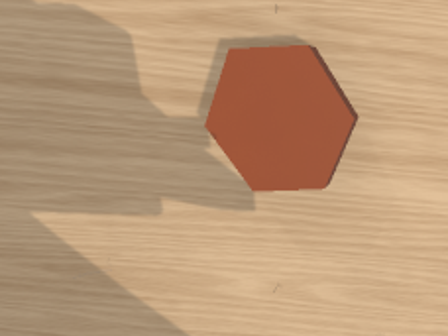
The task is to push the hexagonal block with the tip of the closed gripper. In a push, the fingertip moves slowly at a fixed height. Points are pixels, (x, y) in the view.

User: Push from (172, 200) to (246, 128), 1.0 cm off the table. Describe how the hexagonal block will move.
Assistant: It slides, and turns clockwise by about 10° (seen from above).
